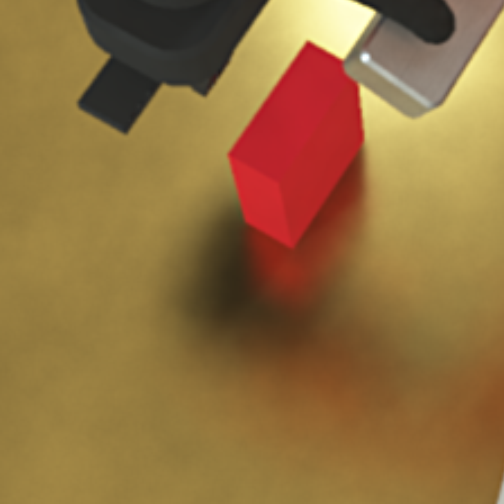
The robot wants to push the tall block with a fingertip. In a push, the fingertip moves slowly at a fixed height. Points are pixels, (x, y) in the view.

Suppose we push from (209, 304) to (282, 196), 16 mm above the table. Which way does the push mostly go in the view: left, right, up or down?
up

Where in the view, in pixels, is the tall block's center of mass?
(299, 146)

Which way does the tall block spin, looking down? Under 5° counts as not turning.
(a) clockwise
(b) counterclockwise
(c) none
c
